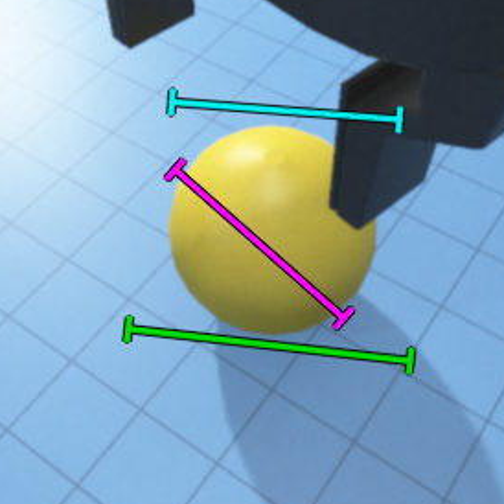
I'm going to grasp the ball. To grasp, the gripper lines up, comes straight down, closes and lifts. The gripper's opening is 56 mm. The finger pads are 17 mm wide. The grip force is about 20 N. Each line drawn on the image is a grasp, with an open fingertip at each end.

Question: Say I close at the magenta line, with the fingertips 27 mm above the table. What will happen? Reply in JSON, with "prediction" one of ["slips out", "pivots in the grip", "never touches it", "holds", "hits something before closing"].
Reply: {"prediction": "holds"}
